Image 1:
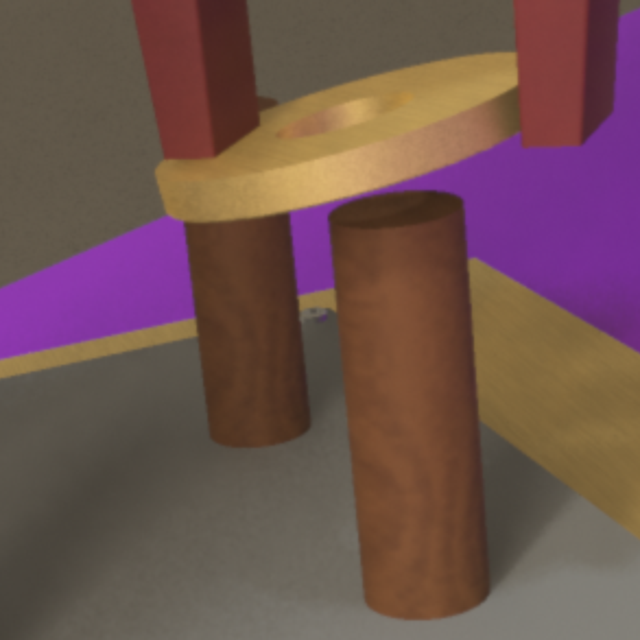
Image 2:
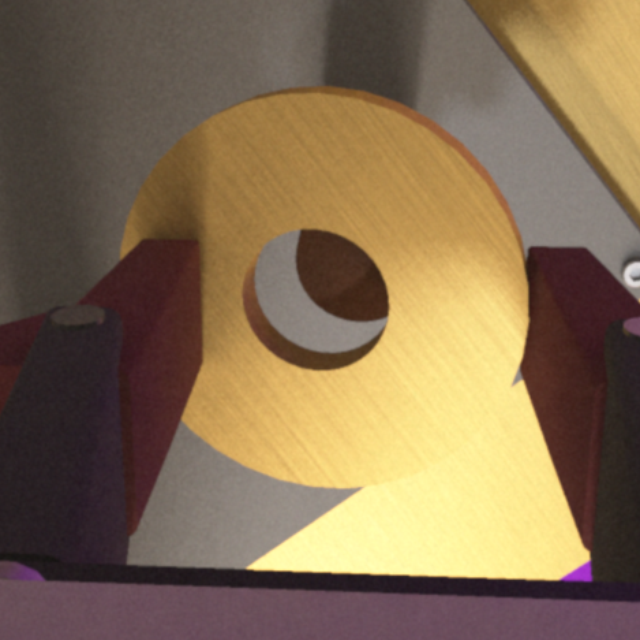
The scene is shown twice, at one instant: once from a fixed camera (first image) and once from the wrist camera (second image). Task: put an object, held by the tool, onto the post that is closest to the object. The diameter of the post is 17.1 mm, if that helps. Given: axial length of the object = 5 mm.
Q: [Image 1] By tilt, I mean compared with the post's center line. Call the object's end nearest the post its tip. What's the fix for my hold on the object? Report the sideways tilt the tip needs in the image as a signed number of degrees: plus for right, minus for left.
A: -9°
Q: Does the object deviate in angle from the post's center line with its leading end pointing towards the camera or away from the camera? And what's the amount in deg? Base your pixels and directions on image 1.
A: towards, 3 degrees
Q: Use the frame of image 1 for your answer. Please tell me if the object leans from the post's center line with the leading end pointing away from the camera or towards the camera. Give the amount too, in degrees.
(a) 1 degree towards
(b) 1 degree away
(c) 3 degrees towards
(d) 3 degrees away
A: c
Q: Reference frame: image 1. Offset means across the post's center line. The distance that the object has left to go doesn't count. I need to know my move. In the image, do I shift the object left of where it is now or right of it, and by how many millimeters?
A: Right of it, 4.5 mm
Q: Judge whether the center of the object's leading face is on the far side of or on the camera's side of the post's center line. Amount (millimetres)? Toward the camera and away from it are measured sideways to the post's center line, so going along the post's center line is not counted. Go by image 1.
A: far side, 0.7 mm
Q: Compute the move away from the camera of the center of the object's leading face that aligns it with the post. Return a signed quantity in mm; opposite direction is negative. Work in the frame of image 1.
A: -0.7
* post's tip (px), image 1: (395, 209)
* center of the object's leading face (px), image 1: (354, 156)
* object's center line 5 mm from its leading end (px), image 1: (344, 117)
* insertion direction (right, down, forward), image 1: [0.15, 0.90, 0.40]
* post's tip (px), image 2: (361, 260)
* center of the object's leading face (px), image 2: (324, 285)
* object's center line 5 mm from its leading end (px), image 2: (315, 300)
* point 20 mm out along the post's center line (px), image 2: (360, 320)
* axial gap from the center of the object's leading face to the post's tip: 7.2 mm
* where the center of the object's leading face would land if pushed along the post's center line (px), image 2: (326, 266)
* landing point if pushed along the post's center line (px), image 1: (359, 211)
